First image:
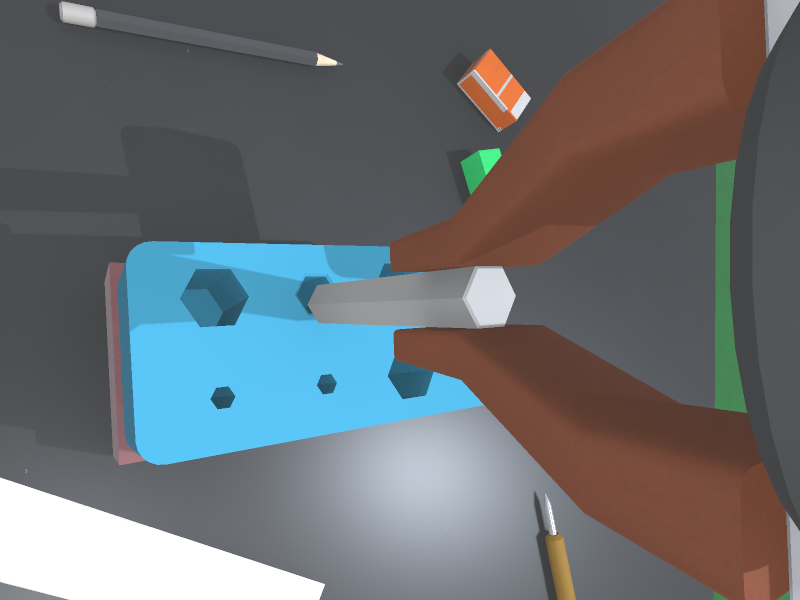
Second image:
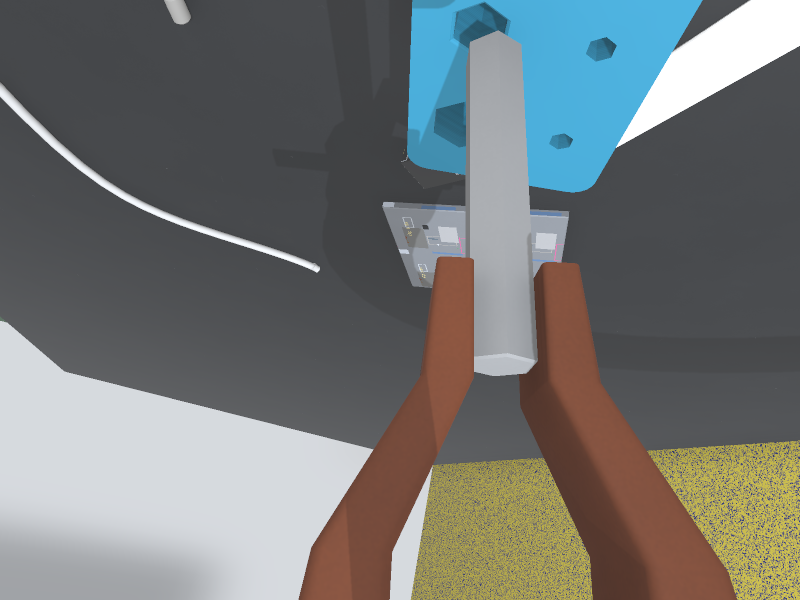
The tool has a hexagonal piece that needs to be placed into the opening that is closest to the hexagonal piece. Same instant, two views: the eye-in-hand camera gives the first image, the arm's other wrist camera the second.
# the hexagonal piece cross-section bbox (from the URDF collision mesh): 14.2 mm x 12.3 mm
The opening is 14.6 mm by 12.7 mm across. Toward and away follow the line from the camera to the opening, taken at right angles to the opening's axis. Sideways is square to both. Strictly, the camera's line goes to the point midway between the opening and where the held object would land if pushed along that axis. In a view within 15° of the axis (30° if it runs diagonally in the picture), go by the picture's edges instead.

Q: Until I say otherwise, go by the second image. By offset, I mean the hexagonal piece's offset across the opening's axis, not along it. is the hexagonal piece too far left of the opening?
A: no
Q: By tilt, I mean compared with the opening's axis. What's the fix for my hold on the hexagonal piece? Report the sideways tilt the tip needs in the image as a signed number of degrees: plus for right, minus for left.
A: 8°
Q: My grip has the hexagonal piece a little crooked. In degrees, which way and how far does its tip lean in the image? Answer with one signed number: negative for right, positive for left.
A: 8°
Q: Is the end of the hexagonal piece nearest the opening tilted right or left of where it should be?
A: left
